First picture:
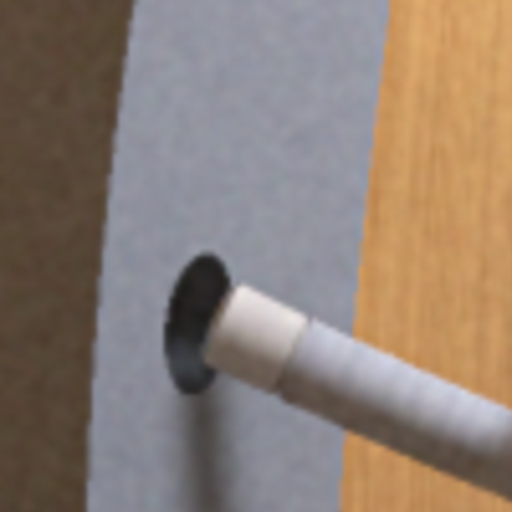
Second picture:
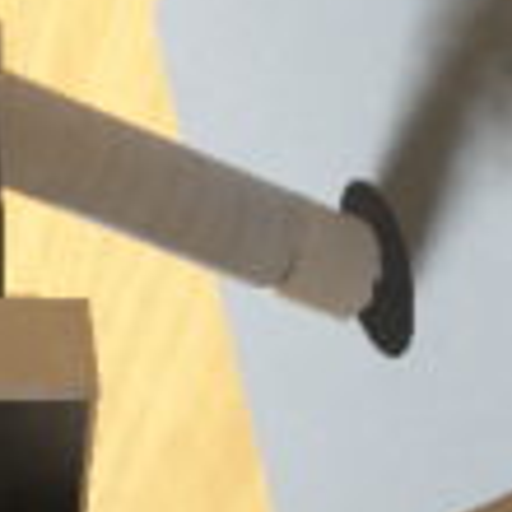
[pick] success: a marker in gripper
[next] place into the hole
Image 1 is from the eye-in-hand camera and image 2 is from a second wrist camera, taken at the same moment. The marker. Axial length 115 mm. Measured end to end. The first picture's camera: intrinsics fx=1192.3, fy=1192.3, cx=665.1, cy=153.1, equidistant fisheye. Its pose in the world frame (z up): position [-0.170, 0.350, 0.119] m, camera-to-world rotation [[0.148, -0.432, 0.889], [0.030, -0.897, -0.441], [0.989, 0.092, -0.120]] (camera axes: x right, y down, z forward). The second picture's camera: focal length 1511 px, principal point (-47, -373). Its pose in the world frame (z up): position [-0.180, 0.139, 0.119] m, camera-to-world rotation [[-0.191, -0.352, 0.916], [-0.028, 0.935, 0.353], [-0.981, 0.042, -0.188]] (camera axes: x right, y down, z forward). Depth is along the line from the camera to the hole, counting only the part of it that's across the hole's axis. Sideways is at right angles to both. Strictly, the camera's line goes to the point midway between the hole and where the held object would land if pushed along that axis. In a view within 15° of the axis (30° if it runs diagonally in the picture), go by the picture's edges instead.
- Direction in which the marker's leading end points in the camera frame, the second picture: [0.88, 0.43, 0.21]
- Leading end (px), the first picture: (215, 320)
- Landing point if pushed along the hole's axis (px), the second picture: (372, 270)
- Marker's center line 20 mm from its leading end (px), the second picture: (203, 210)
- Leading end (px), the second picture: (353, 273)

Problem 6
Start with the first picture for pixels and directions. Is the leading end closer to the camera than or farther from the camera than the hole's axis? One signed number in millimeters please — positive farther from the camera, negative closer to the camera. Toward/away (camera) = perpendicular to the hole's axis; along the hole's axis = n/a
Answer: -0.3
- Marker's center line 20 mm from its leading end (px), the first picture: (354, 386)

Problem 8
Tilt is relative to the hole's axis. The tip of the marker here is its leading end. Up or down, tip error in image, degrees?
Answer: Up 16.6°

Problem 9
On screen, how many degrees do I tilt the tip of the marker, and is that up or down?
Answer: 16.6°, down
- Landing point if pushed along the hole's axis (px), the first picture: (200, 318)
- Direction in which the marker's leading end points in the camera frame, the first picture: [-0.88, -0.44, -0.21]

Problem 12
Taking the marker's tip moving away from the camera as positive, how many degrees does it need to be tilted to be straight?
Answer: 23.1°

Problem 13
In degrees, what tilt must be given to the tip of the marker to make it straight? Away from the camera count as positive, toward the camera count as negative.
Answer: +23.1°
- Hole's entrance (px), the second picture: (374, 266)
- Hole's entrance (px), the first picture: (200, 324)
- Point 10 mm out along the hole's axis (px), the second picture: (290, 277)

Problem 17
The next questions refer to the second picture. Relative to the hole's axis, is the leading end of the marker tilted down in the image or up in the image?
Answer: Down

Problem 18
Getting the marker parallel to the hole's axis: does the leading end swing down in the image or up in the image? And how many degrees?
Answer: 23.9° up

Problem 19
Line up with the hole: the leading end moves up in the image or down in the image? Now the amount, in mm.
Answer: 0.4 mm up
